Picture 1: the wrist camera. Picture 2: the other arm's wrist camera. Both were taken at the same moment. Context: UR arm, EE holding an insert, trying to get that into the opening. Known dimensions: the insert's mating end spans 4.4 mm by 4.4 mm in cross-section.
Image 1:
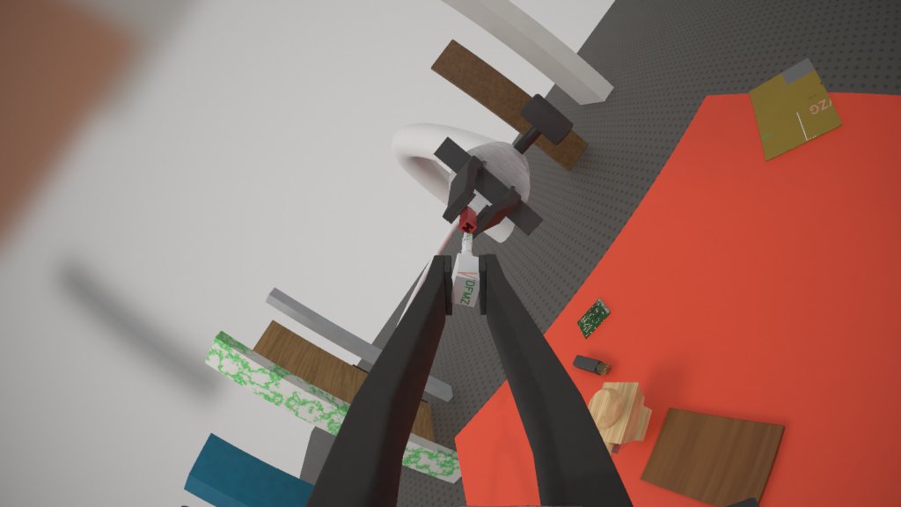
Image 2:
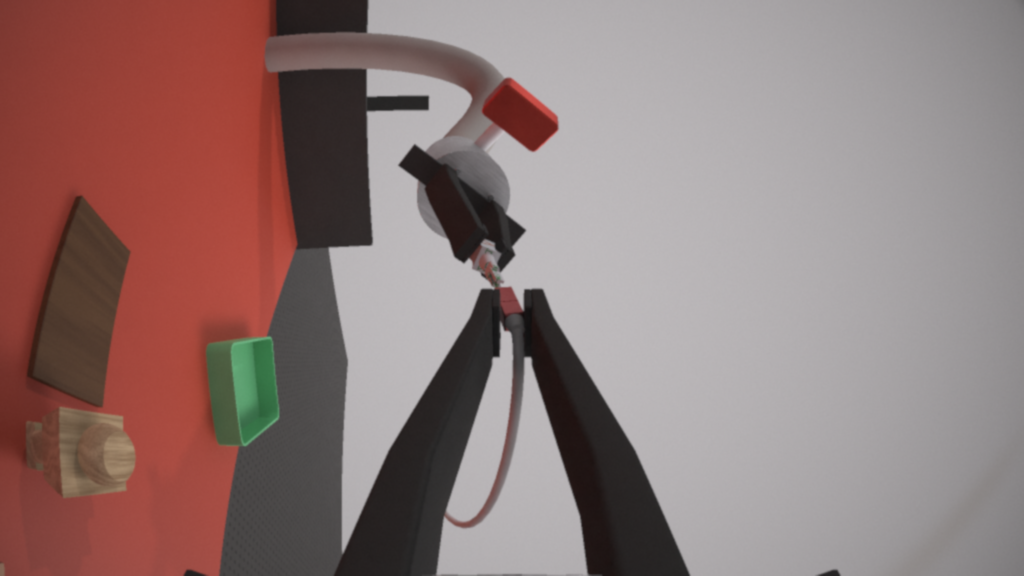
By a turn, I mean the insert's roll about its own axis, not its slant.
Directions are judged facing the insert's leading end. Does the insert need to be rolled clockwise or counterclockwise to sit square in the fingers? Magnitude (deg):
14.3° clockwise

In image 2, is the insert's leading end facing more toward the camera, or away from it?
toward

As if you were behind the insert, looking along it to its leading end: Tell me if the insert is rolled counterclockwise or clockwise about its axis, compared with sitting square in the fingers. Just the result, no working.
clockwise
